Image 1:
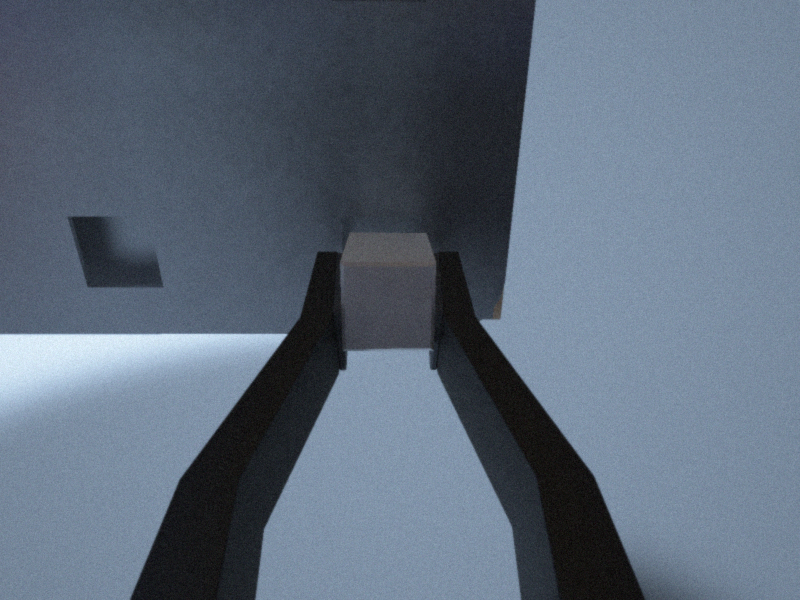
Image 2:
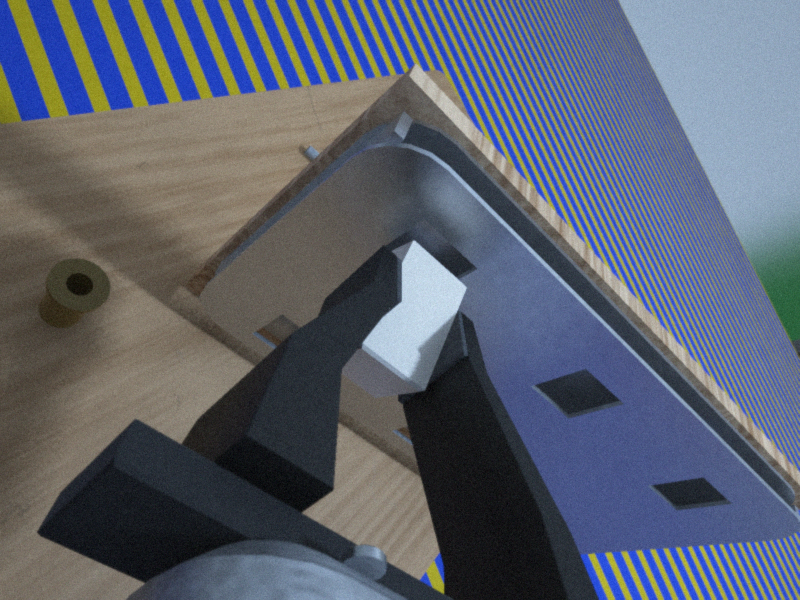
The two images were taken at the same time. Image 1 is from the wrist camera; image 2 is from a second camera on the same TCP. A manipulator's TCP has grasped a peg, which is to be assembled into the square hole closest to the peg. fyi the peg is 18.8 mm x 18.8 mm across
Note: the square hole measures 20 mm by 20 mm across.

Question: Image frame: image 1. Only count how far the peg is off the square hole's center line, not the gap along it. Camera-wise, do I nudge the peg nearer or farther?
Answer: nearer
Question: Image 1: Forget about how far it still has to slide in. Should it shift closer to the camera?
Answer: Yes
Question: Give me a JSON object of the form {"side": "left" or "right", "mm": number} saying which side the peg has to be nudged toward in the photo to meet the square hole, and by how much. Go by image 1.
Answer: {"side": "left", "mm": 1.9}
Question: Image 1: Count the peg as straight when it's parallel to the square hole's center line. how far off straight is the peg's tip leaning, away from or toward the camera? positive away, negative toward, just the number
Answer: +11°
